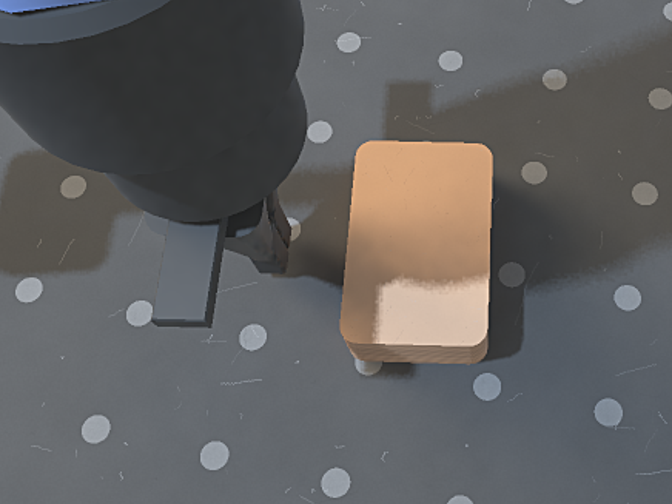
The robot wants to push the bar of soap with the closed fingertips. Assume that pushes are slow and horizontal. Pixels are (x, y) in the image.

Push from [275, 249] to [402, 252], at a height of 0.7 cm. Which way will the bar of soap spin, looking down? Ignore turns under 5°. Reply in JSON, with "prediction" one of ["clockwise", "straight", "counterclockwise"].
{"prediction": "straight"}
